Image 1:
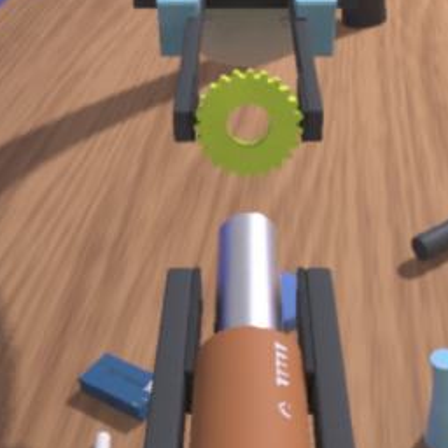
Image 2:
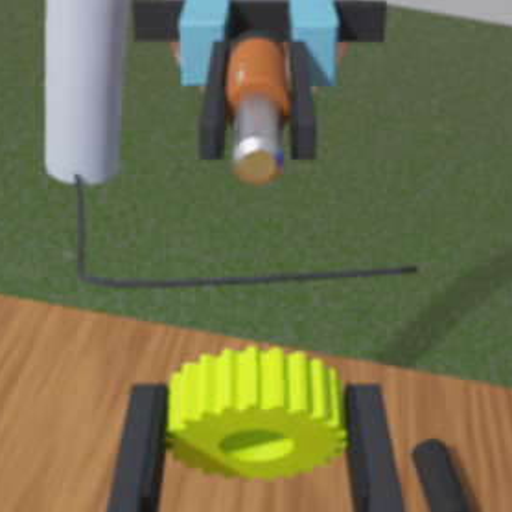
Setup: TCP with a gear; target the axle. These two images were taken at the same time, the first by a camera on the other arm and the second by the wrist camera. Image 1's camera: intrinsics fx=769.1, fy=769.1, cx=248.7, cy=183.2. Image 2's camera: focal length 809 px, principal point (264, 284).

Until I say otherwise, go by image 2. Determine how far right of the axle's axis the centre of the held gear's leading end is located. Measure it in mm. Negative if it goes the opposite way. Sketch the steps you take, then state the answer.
Leading end at (255, 392), axle at (258, 165)
Gap along the axis ≈ 69.5 mm
Pushed straight on, it lands at (255, 214)
Its miss has a component of 2.7 px left
Scale that way ≈ 3.97 px/mm
Offset = 2.7 / 3.97 = 0.7 mm
=> -0.7
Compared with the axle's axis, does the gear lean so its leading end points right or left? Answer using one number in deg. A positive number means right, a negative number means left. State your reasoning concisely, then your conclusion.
Leading end at (255, 392)
10 mm back along its center line: (255, 442)
If it were straight, that would be at (255, 429)
The difference has a component of 0.5 px right
At about 5.69 px/mm, that's 0.5 / 5.69 = 0.1 mm
Its tail end leans asin(0.1 / 10) = 1° that way, so its leading end points left
=> -1
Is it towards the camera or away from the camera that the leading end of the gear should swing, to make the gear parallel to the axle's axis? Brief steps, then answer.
If it were straight, the gear would be seen about 41° from end-on
It's seen about 62° from end-on
Its tail end leans 62 - 41 = 21° away from the camera, so its leading end points towards the camera
=> Away
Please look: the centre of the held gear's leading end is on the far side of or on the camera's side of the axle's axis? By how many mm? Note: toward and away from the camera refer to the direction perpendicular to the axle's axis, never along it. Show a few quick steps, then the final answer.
Image 2: leading end at (255, 392), axle at (258, 165)
Image 1: leading end at (248, 126), axle at (247, 231)
Let g be the gap along the axis, d the offset away from image 2's camera, and s the offset to the right in image 2
s ≈ -0.7 mm
In image 2 it looks 41.6 mm out along the axis: 0.42 g + 0.91 d = 41.6
In image 1 it looks 31.2 mm out along the axis: 0.61 g - 0.79 d + 0.01 s = 31.2
Solving: g = 69.1 mm, d = 13.8 mm
=> 13.8 mm to the far side
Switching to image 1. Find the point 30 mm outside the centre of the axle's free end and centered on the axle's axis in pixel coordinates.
(247, 156)
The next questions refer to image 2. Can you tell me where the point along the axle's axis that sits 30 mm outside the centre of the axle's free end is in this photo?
(258, 223)
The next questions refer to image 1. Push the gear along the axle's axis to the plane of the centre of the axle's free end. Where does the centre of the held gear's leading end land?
(250, 281)
